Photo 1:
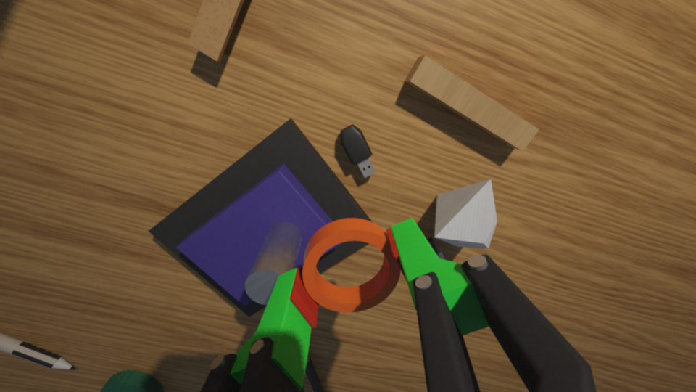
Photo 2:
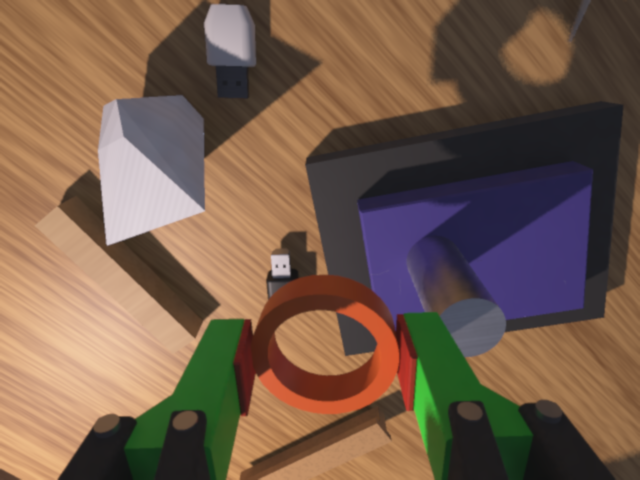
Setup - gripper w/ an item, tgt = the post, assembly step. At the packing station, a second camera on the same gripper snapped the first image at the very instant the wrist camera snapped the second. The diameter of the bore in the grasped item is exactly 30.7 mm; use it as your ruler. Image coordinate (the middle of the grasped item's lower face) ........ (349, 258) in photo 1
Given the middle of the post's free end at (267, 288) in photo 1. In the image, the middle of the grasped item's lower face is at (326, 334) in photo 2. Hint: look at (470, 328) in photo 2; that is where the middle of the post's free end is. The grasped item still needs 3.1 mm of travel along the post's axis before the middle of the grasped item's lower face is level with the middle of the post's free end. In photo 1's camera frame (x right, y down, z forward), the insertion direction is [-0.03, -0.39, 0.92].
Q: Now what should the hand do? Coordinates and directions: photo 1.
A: Swing the item's tail end 3° left and 3° farther from the camera, pivoting on its leading end. Move the item 35.0 mm left and 25.3 mm farther from the camera. Then guide it straight on.
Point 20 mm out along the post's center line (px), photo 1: (255, 322)
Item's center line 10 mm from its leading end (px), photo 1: (352, 272)
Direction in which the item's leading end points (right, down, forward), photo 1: [-0.09, -0.36, 0.93]
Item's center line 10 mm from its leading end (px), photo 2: (324, 356)
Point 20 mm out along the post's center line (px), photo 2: (494, 375)
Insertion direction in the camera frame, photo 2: [0.01, -0.40, 0.92]
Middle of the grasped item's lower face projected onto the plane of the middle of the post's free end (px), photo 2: (326, 328)
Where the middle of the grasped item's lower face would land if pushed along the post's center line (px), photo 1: (349, 254)
